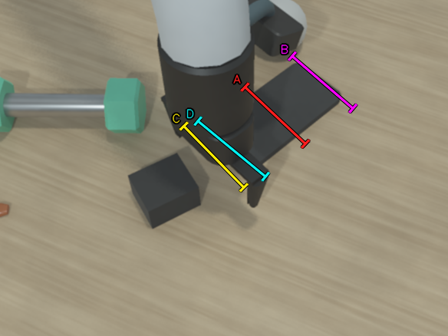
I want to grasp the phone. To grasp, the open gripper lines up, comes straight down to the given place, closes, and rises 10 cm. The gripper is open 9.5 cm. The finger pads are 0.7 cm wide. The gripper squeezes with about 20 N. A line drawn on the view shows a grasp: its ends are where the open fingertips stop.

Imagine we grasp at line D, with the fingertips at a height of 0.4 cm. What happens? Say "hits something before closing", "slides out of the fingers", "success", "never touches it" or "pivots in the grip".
success
